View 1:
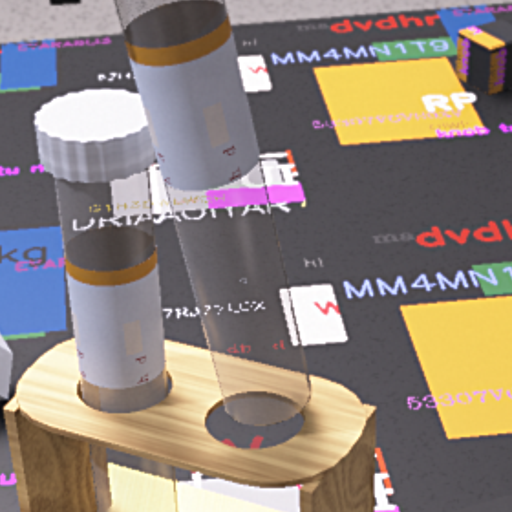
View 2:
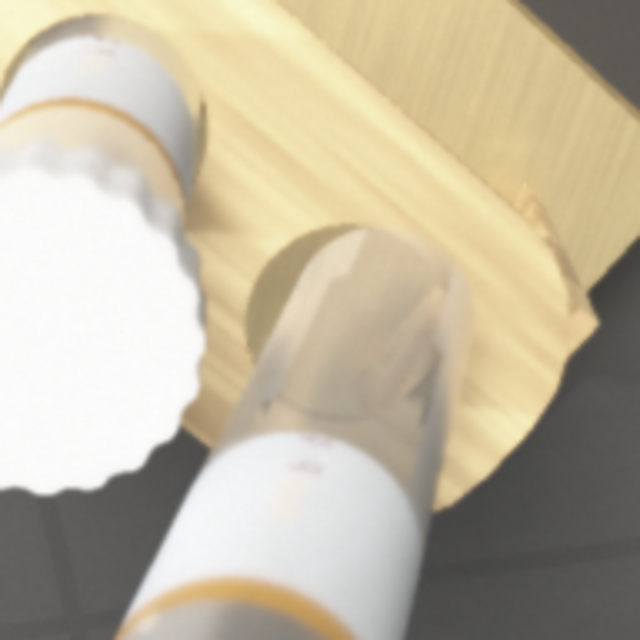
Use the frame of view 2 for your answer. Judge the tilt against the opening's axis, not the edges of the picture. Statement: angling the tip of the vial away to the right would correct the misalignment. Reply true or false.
false
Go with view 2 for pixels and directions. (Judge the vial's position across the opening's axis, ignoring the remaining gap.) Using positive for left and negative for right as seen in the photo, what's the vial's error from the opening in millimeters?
-4 mm
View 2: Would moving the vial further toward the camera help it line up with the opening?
No
